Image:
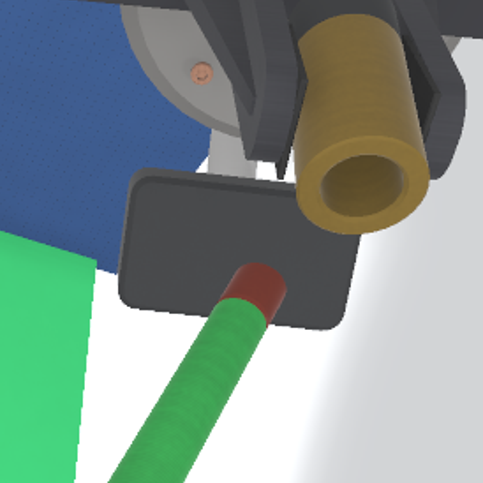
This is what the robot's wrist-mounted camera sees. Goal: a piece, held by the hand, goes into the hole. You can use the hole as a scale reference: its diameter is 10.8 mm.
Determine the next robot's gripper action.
Swing the piece's back end 19 degrees to the right and 10 degrees further from the camera, pivoting on its leading end. Shift the piece 14.2 mm to the right and 8.9 mm nearer to the camera. Then push it straight in.

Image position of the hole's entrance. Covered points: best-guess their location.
(361, 189)

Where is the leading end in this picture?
(262, 281)

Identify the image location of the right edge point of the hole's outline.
(404, 184)

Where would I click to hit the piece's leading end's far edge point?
(262, 296)

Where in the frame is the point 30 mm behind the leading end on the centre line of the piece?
(182, 420)

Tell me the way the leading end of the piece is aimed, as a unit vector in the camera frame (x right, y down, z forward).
[0.49, -0.62, 0.61]

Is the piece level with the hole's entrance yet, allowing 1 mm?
No

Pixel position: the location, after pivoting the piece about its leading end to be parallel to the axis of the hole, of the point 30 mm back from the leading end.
(267, 454)

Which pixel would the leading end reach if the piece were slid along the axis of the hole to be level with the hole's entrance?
(261, 248)
